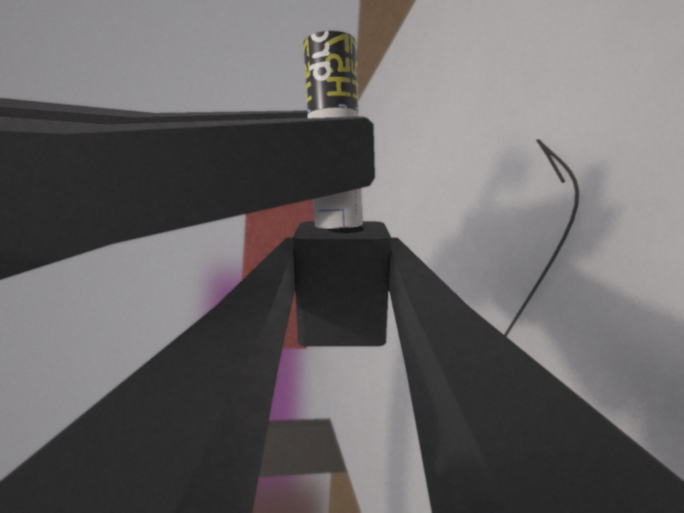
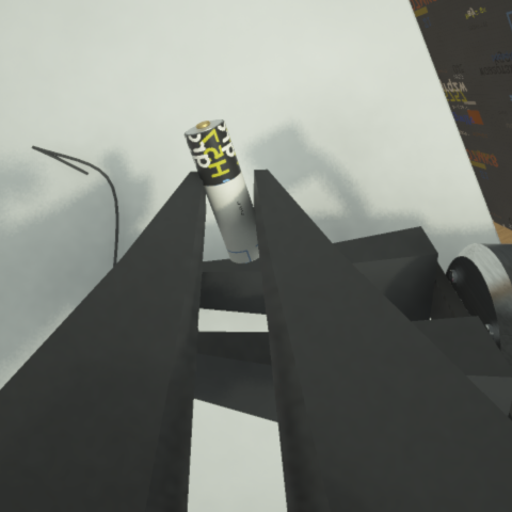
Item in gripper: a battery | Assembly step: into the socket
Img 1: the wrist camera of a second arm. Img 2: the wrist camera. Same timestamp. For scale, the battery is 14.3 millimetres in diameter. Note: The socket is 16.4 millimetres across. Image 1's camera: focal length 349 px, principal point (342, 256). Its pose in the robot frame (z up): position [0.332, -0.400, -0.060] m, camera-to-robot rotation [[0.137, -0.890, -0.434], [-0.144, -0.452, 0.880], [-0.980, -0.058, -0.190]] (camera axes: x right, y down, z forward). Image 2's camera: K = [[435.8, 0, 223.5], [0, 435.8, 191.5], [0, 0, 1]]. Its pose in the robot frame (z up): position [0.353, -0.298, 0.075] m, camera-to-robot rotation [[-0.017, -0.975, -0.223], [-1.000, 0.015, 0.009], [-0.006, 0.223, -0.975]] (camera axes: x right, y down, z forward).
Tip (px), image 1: (338, 226)
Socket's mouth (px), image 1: (345, 228)
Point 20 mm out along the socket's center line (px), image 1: (345, 182)
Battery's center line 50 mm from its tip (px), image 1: (329, 41)
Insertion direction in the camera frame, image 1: [0.00, 0.95, 0.32]
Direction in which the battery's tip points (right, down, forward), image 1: [0.05, 0.98, 0.17]
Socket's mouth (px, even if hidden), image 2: (134, 286)
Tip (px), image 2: (248, 252)
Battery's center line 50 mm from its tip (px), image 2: (203, 126)
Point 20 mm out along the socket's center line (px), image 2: (123, 243)
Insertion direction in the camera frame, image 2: [0.16, 0.93, 0.33]
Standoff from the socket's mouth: 12.9 mm
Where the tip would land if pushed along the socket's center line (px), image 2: (253, 282)
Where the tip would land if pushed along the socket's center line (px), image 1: (339, 267)
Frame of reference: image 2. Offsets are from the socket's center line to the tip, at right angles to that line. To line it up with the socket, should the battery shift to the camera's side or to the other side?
the other side
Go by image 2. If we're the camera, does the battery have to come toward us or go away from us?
away from us
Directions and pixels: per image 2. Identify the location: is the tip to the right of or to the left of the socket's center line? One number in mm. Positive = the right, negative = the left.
45.7
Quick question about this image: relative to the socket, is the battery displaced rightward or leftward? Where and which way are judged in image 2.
It's displaced rightward.
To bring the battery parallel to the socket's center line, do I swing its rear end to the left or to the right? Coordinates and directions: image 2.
Right
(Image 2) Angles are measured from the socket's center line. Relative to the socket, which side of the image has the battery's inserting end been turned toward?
Right
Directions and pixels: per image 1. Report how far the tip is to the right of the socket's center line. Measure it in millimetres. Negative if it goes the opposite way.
-2.4
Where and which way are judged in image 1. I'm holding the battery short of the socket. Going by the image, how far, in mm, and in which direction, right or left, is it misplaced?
2.4 mm, left
